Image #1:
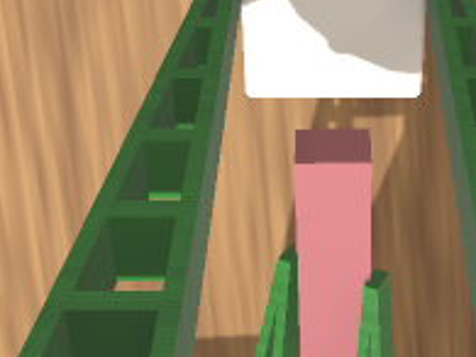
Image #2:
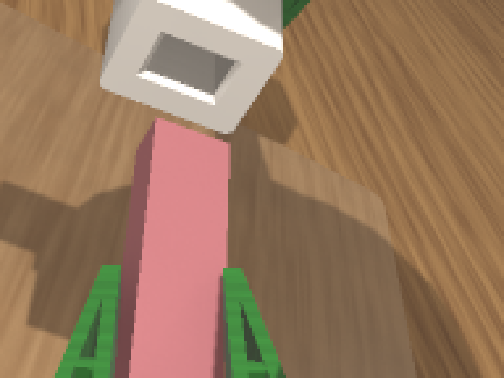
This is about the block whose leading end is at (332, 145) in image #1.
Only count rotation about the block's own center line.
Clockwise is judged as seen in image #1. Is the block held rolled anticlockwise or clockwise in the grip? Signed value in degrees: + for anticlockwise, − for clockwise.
23

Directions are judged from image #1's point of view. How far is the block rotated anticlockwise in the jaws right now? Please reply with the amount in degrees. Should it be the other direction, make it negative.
23
